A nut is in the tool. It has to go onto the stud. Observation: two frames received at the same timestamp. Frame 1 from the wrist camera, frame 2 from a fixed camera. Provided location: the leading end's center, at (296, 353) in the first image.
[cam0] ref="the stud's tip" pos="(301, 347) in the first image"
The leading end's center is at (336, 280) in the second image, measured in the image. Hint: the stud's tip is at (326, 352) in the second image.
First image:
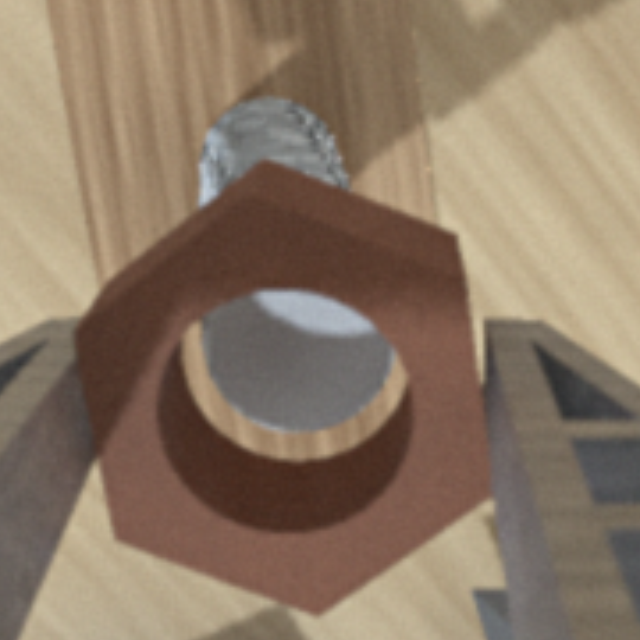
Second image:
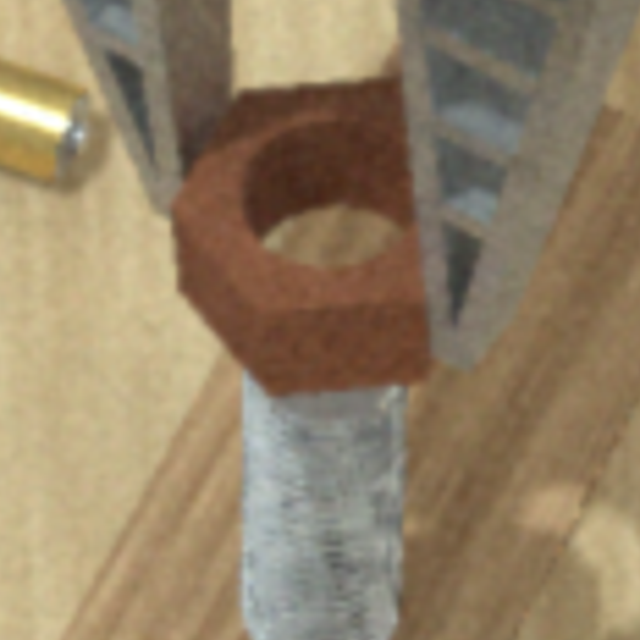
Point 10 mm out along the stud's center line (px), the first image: (310, 398)
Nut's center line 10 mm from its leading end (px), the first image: (287, 397)
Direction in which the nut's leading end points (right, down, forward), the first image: [0.02, -0.23, 0.97]
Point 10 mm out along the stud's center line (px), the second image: (327, 302)
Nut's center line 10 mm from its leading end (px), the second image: (332, 216)
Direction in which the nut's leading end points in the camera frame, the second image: [0.01, 0.57, 0.82]
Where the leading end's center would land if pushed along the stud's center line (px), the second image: (335, 323)
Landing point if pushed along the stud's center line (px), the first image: (289, 311)
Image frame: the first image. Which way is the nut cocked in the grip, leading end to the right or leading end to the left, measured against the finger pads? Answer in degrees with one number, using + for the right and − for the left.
0
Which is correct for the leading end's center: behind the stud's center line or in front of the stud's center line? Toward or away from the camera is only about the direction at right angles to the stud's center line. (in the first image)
In front
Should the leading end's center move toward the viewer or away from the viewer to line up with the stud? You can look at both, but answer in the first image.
Away
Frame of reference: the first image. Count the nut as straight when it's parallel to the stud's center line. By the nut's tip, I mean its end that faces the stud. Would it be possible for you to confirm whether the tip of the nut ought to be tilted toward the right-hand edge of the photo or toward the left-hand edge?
It ought to be tilted toward the left-hand edge.
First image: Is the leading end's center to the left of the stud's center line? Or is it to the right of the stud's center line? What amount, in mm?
Left, 0.5 mm
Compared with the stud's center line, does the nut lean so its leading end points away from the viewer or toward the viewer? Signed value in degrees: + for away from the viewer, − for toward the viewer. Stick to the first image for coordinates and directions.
6
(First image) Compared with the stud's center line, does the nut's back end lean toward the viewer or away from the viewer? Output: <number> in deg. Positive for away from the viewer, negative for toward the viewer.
-6
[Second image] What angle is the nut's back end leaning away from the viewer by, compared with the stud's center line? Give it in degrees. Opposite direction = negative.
8
